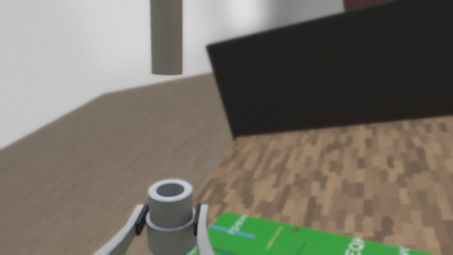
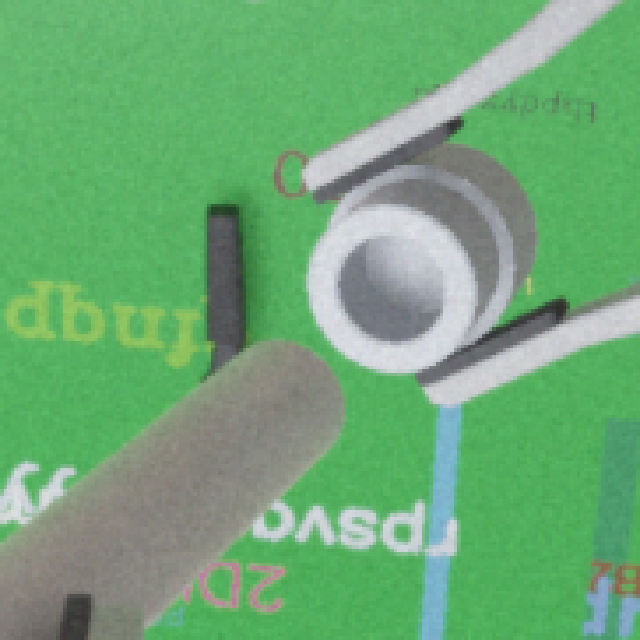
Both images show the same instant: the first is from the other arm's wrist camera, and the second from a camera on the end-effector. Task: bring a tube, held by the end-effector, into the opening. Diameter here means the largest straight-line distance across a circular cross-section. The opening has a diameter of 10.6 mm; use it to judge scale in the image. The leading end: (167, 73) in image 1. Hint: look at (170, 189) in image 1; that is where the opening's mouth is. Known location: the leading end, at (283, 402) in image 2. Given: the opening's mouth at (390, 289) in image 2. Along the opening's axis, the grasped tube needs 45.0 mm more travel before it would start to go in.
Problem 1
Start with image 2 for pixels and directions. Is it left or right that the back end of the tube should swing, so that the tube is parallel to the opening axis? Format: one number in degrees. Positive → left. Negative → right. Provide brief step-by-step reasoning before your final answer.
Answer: Leading end at (283, 402)
30 mm back along its center line: (123, 543)
If it were straight, that would be at (154, 537)
The difference has a component of 31.4 px left
At about 14.29 px/mm, that's 31.4 / 14.29 = 2.2 mm
Its back end leans asin(2.2 / 30) = 4° that way, so its leading end points right
Answer: -4
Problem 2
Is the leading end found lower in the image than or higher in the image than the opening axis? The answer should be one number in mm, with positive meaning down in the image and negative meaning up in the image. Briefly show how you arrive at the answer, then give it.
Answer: Leading end at (283, 402), opening at (390, 289)
Gap along the axis ≈ 45.0 mm
Pushed straight in, it lands at (417, 262)
Its miss has a component of 29.6 px up in the image
Scale that way ≈ 10.09 px/mm
Offset = 29.6 / 10.09 = 2.9 mm
Answer: -2.9
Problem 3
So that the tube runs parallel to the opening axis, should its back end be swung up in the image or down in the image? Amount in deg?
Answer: up, 1°
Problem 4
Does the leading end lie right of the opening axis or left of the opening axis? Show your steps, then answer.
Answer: Leading end at (283, 402), opening at (390, 289)
Gap along the axis ≈ 45.0 mm
Pushed straight in, it lands at (417, 262)
Its miss has a component of 27.0 px right
Scale that way ≈ 10.16 px/mm
Offset = 27.0 / 10.16 = 2.7 mm
Answer: right
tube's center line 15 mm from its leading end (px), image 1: (166, 25)
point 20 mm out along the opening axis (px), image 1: (168, 140)
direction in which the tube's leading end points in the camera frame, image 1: [-0.04, 0.97, 0.26]
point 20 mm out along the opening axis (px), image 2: (335, 347)
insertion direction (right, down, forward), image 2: [0.31, -0.16, 0.94]
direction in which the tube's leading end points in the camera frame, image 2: [0.38, -0.17, 0.91]
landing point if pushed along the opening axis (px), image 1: (171, 194)
